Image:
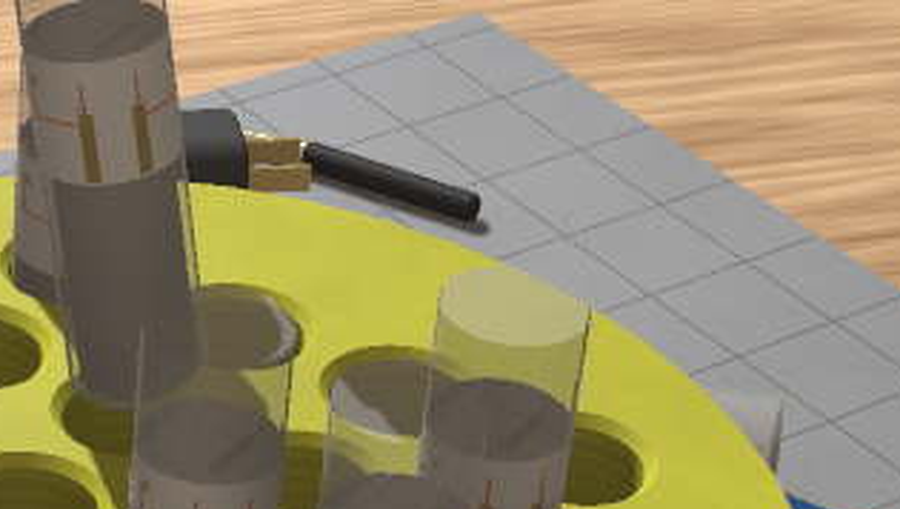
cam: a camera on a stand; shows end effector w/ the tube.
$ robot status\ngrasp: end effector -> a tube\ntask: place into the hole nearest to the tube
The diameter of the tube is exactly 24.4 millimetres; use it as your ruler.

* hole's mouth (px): [134, 410]
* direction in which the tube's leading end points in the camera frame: [0.12, 0.81, 0.57]
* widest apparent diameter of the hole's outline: 144 px
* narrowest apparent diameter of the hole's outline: 80 px
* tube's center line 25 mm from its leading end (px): [123, 250]

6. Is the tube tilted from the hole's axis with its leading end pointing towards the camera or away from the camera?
towards

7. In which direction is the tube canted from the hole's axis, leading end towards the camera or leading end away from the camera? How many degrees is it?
towards, 3°
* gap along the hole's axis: 0.0084 m
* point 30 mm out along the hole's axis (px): [144, 263]
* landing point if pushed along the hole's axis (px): [137, 417]
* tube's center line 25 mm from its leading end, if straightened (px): [149, 253]
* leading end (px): [140, 377]

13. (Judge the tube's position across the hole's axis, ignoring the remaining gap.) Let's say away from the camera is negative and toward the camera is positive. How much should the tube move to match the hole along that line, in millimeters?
-2.2 mm
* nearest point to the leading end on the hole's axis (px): [137, 370]

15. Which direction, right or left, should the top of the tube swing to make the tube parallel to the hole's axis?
right

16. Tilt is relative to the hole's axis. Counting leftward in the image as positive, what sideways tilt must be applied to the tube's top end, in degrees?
-10°
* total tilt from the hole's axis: 10°
